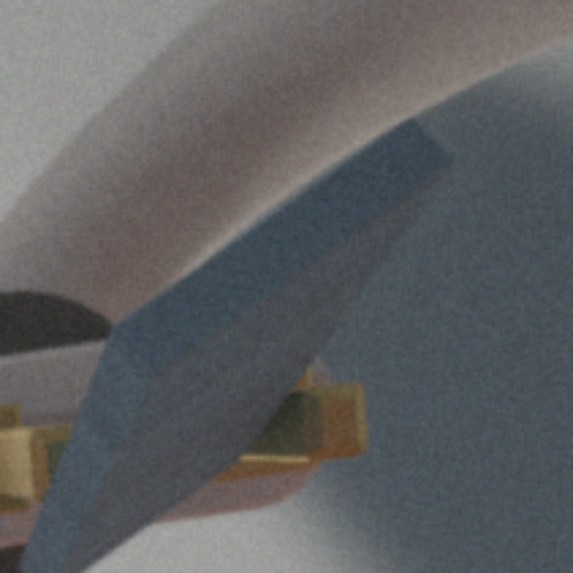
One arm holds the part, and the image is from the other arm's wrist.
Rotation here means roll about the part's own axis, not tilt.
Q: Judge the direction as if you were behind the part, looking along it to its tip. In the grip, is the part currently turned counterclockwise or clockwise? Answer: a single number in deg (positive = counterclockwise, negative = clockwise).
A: -28.4
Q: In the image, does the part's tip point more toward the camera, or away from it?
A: toward
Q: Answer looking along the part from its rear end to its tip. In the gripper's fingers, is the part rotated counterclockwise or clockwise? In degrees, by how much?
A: clockwise, 28.4°
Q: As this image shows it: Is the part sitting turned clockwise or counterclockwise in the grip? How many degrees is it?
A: counterclockwise, 28.4°
